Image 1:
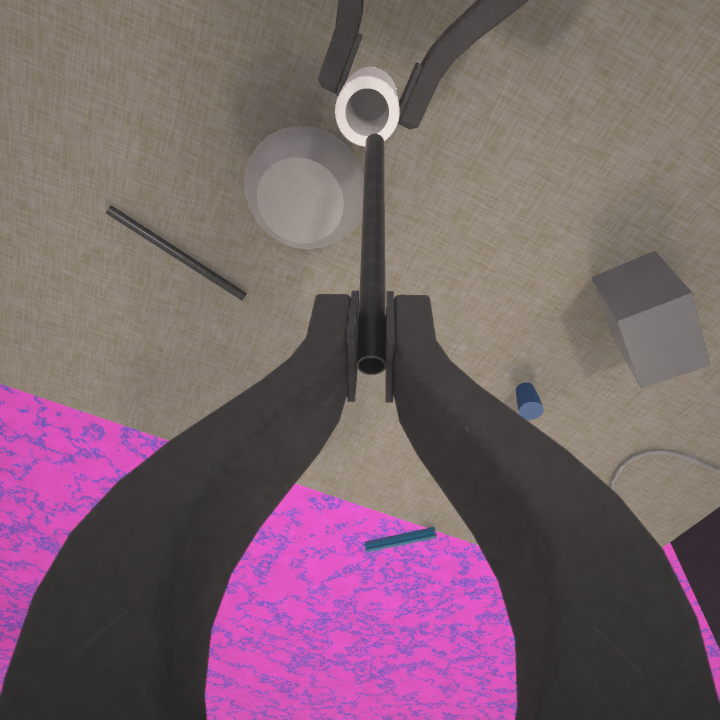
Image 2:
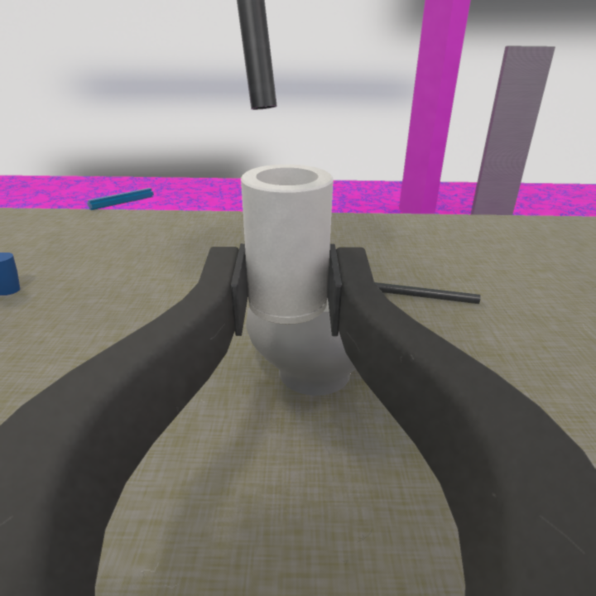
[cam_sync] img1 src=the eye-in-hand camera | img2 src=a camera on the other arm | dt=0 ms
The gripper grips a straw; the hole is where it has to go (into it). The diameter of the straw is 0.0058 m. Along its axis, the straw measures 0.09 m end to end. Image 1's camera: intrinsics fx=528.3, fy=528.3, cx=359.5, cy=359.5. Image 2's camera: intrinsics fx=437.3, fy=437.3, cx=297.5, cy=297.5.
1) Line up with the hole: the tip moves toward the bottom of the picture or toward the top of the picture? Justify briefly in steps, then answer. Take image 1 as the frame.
Tip at (374, 142), hole at (367, 112)
Gap along the axis ≈ 13.5 mm
Pushed straight in, it lands at (375, 134)
Its miss has a component of 21.3 px toward the bottom of the picture
Scale that way ≈ 3.34 px/mm
Offset = 21.3 / 3.34 = 6.4 mm
Answer: Up
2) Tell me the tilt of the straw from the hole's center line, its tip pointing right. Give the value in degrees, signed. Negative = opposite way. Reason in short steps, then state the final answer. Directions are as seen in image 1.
Tip at (374, 142)
50 mm back along its center line: (373, 242)
If it were straight, that would be at (371, 188)
The difference has a component of 2.8 px right
At about 4.25 px/mm, that's 2.8 / 4.25 = 0.7 mm
Its rear end leans asin(0.7 / 50) = 1° that way, so its tip points left
Answer: -1
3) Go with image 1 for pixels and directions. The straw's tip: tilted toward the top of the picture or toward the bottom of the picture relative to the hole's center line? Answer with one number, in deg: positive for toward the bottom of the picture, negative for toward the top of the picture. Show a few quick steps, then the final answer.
Tip at (374, 142)
50 mm back along its center line: (373, 242)
If it were straight, that would be at (371, 188)
The difference has a component of 55.8 px toward the bottom of the picture
At about 4.18 px/mm, that's 55.8 / 4.18 = 13.3 mm
Its rear end leans asin(13.3 / 50) = 15° that way, so its tip points toward the top of the picture
Answer: -15
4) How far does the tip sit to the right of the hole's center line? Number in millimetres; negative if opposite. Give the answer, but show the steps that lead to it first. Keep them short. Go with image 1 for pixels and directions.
Tip at (374, 142), hole at (367, 112)
Gap along the axis ≈ 13.5 mm
Pushed straight in, it lands at (375, 134)
Its miss has a component of 8.5 px right
Scale that way ≈ 3.09 px/mm
Offset = 8.5 / 3.09 = 2.8 mm
Answer: 2.8
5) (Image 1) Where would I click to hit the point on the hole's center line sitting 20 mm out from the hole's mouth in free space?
(365, 123)
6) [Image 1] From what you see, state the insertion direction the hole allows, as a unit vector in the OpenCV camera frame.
[0.04, -0.55, 0.83]
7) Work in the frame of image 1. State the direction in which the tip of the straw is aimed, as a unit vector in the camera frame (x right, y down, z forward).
[0.03, -0.75, 0.66]
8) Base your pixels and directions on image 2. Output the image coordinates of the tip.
(264, 107)
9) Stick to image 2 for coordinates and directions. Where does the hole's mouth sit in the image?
(287, 176)
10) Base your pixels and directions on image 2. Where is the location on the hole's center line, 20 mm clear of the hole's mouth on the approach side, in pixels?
(286, 76)
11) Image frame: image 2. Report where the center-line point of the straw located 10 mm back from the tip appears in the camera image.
(257, 56)
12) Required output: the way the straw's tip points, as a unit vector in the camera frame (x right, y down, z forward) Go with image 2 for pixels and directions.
[0.11, 0.95, 0.30]
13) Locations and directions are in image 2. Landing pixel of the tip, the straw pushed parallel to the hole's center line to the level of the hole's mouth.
(266, 170)
